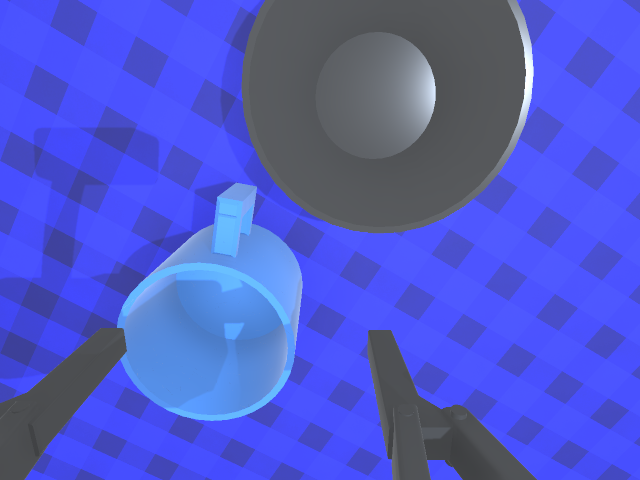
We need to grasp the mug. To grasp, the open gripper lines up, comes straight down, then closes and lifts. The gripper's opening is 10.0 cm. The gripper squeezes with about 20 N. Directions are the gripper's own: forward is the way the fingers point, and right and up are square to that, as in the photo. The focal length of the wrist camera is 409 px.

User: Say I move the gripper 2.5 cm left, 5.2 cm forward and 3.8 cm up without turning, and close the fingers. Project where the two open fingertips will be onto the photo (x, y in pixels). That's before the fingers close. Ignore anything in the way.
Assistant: [114, 219] and [311, 220]

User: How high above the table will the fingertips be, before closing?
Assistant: 4.9 cm

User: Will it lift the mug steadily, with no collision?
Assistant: Yes.

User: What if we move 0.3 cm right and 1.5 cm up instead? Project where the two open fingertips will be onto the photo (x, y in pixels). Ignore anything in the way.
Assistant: [129, 307] and [377, 309]

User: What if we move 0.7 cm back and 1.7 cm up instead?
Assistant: [110, 311] and [371, 313]
